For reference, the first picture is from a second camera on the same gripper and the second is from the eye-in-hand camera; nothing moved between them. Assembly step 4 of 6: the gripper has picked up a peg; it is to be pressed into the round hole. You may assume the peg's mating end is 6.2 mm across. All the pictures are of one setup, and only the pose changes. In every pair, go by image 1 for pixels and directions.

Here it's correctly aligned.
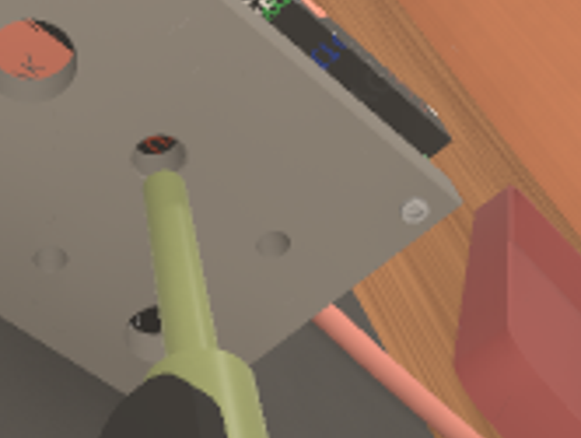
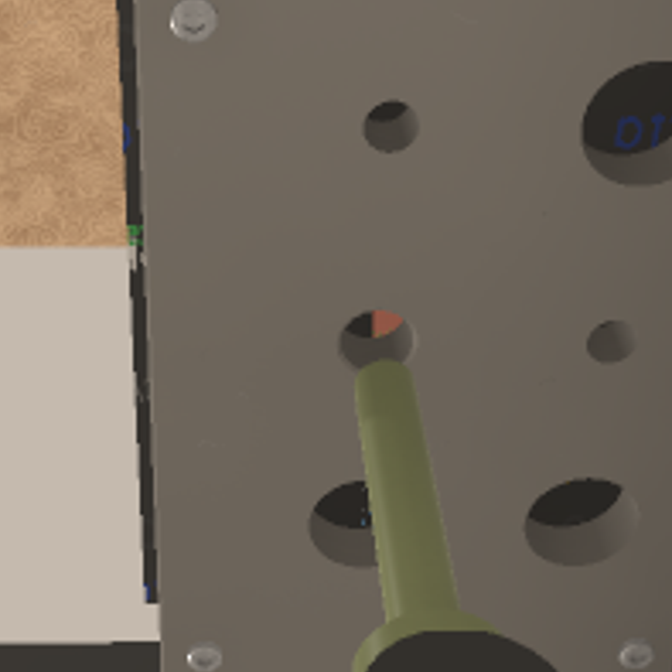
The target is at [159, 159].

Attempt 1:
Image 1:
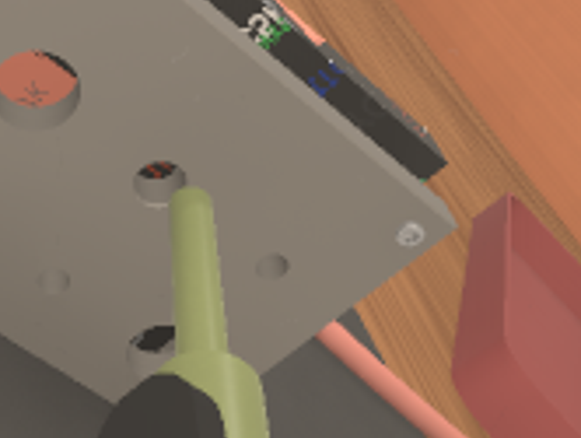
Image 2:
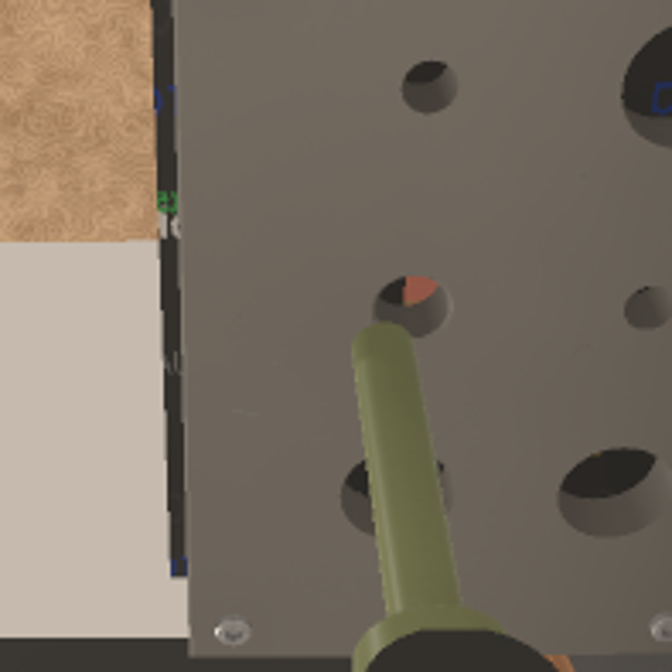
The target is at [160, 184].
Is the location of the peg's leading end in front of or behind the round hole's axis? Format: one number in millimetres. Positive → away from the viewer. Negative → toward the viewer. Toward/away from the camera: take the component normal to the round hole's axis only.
-1.6
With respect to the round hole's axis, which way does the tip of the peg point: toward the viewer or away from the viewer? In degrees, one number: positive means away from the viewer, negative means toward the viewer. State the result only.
4.0
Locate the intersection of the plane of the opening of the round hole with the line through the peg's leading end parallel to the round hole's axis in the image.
[183, 171]

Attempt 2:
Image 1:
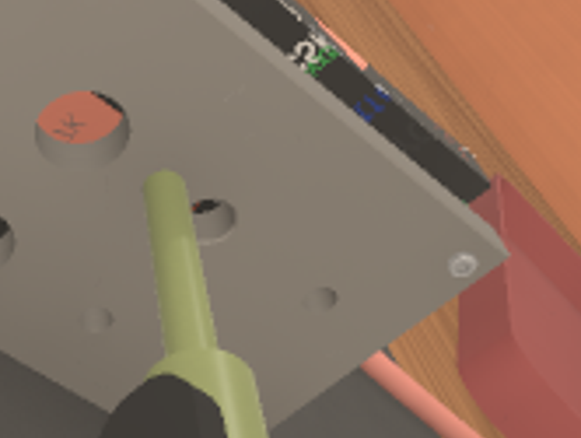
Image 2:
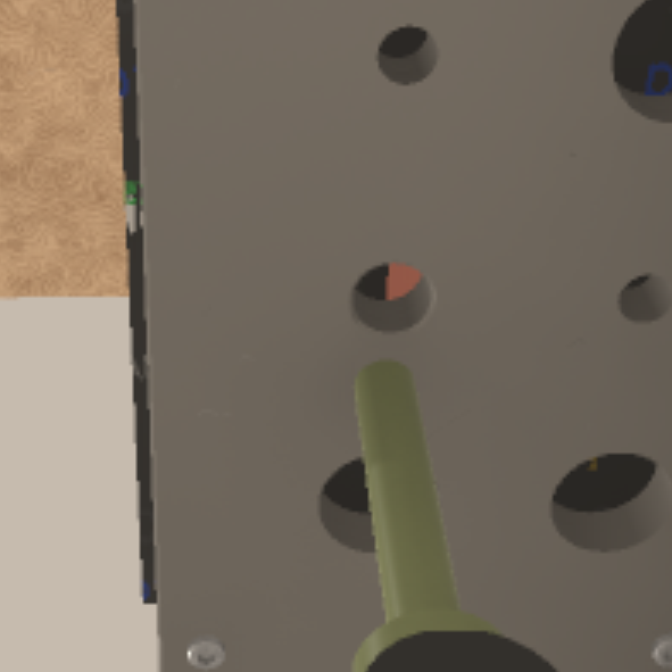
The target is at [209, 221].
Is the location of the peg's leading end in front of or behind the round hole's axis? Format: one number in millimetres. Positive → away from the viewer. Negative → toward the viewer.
-8.2
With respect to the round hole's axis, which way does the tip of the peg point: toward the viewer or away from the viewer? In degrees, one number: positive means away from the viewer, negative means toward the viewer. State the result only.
2.1
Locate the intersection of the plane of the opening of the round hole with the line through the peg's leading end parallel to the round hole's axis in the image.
[163, 187]

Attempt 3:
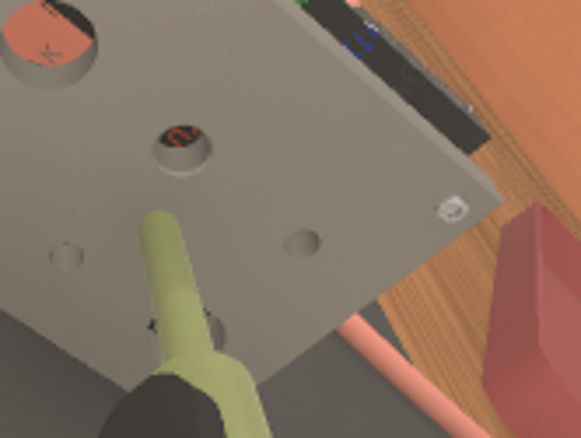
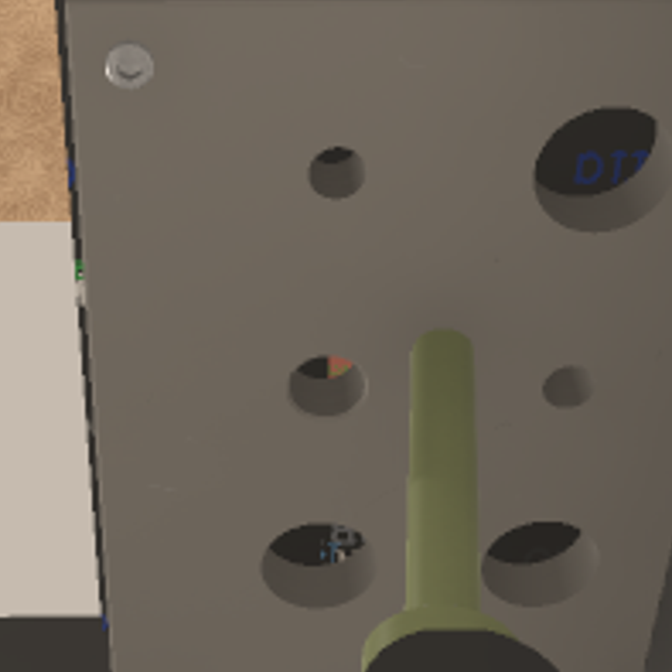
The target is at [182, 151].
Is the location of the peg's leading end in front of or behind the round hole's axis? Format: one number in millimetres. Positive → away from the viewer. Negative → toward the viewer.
11.5
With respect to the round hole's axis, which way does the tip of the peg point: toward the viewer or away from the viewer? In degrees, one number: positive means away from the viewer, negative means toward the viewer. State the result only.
6.9
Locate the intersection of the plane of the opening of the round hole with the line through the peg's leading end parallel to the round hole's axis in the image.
[157, 221]

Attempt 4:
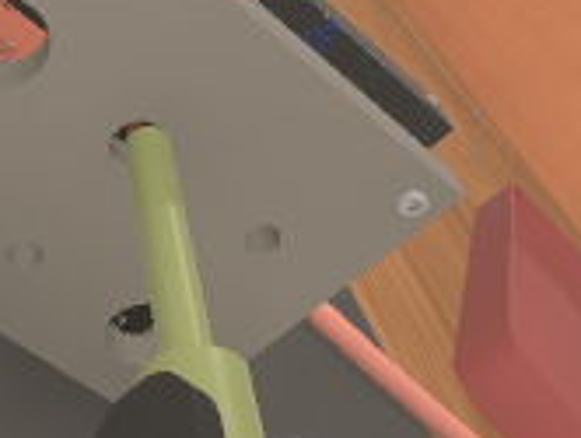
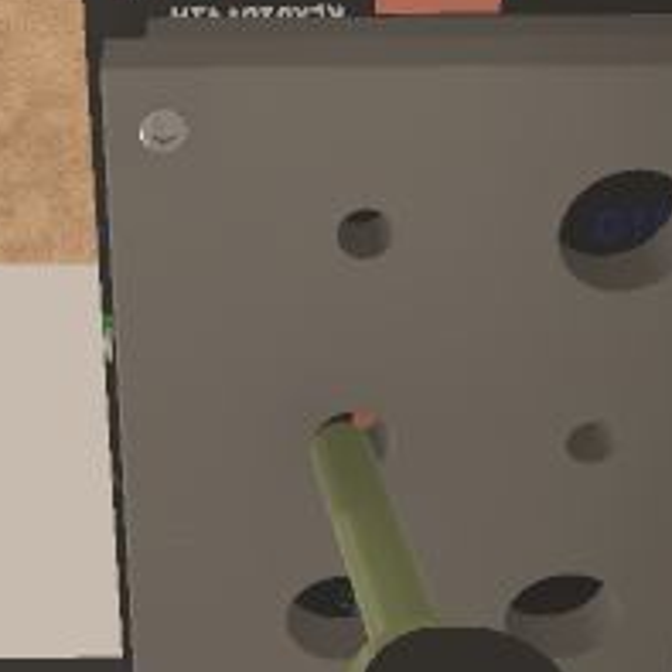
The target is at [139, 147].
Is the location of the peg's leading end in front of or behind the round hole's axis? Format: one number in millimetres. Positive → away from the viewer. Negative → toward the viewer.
-0.9
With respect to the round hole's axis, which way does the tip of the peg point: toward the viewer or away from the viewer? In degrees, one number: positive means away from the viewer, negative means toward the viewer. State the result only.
-10.0
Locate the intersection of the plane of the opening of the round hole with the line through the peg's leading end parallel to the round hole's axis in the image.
[146, 140]

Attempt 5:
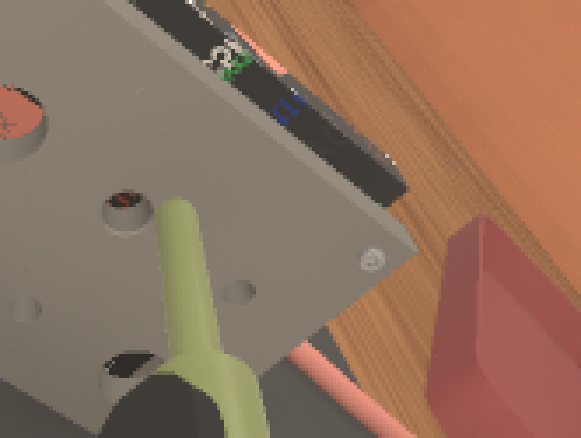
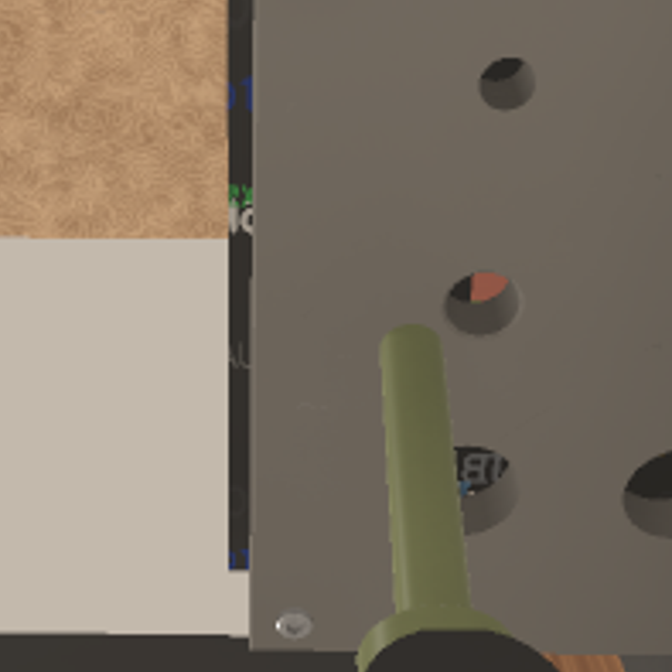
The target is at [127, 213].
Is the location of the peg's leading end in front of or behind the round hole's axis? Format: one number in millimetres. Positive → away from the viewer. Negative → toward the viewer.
-4.5
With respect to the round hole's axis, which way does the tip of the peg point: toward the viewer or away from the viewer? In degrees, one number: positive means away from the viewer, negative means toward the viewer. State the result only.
4.9
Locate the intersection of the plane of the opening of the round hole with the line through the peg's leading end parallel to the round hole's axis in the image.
[167, 181]
